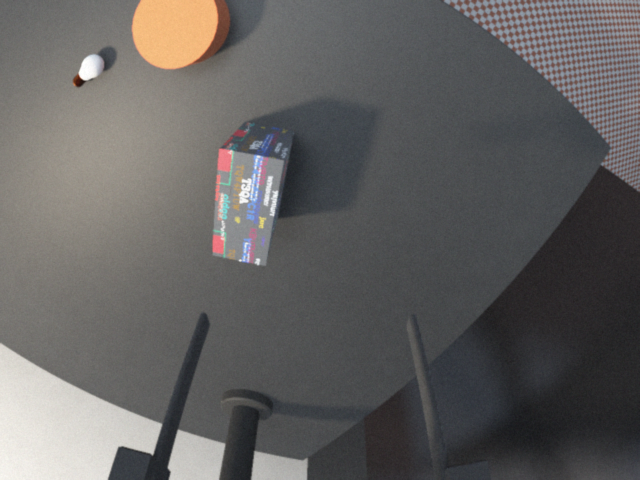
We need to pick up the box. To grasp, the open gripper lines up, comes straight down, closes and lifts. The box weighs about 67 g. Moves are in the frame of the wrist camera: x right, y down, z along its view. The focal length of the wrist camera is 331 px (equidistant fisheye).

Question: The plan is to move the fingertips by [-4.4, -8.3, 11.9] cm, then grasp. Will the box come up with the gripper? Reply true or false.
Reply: true
